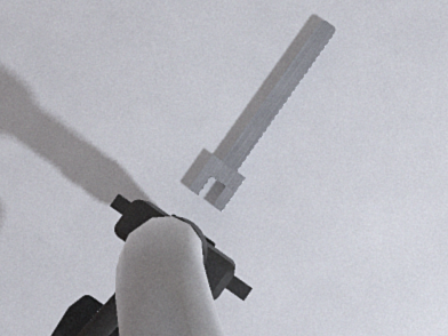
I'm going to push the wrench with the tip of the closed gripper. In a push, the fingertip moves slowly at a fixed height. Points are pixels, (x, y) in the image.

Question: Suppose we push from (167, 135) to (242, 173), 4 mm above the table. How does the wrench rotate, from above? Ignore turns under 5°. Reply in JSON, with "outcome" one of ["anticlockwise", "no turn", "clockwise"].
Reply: {"outcome": "anticlockwise"}
